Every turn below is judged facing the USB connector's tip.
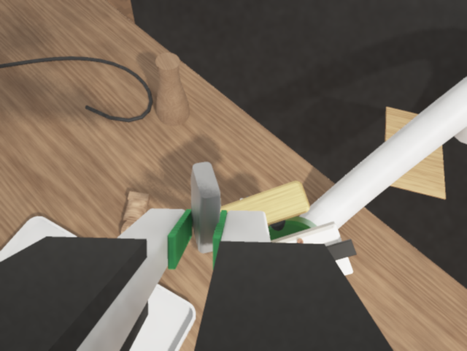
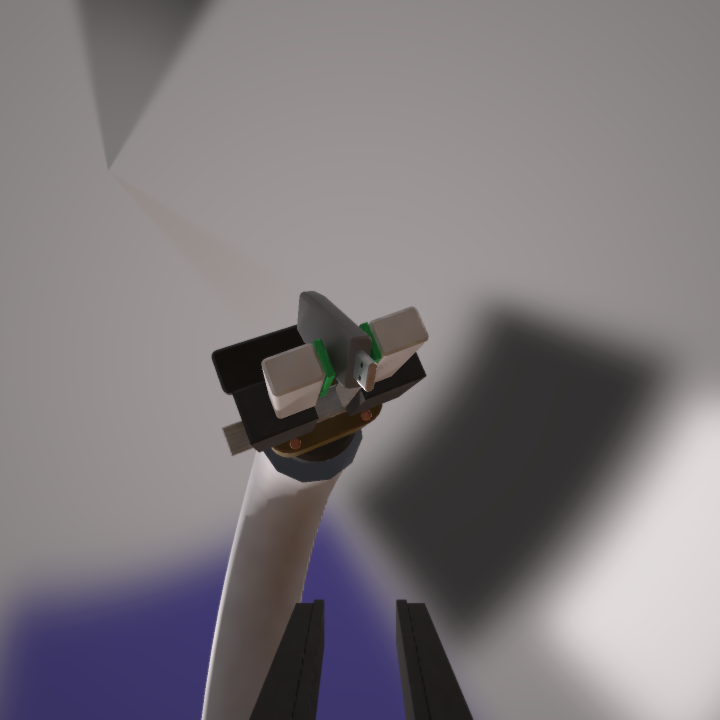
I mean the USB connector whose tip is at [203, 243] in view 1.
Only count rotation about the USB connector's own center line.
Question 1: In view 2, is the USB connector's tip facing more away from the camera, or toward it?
toward
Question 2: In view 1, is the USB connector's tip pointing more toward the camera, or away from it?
away
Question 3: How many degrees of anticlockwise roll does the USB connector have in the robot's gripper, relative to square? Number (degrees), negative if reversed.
-19
